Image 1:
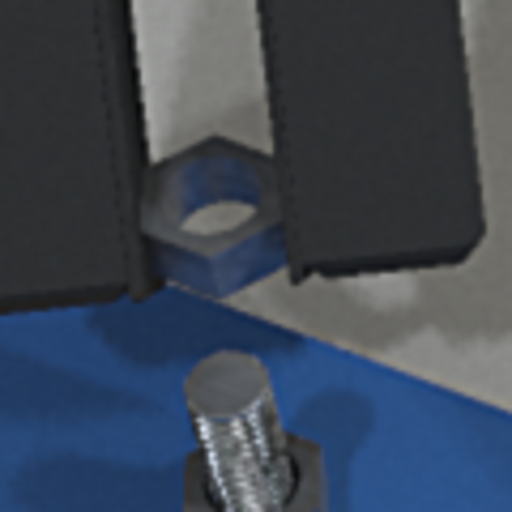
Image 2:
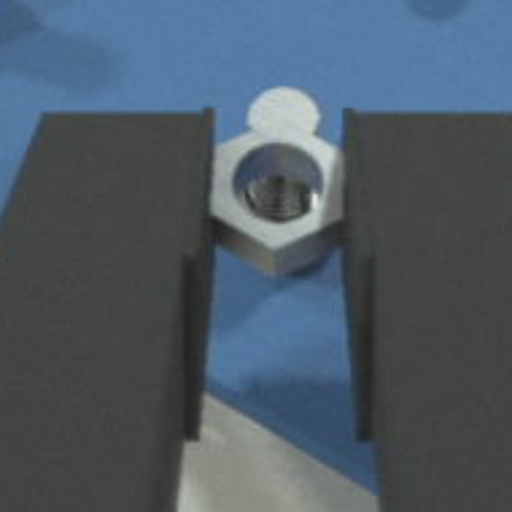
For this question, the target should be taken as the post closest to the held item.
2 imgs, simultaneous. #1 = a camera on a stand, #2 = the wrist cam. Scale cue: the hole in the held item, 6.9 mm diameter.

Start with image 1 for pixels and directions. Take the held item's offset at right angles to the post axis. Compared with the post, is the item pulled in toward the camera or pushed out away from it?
Pushed out

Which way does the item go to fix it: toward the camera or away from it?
Toward the camera, 10 mm.

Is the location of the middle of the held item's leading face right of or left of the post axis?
Right

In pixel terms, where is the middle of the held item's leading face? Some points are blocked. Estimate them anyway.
(223, 240)

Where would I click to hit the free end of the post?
(226, 383)

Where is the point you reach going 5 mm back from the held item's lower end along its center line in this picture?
(212, 195)

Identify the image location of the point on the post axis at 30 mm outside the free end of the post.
(150, 101)

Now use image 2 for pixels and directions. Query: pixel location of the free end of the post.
(283, 116)

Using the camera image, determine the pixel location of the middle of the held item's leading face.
(278, 214)

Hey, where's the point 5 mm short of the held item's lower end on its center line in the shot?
(277, 182)

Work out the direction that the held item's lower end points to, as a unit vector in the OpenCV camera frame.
[0.02, 0.58, 0.81]

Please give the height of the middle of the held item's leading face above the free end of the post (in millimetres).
3 mm

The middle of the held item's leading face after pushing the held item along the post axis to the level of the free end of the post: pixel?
(278, 232)

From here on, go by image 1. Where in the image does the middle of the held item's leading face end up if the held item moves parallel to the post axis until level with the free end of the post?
(229, 265)

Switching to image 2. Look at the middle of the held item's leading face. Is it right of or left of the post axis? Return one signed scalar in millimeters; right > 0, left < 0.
0

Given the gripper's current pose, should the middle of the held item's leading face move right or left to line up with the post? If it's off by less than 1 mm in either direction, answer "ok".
ok
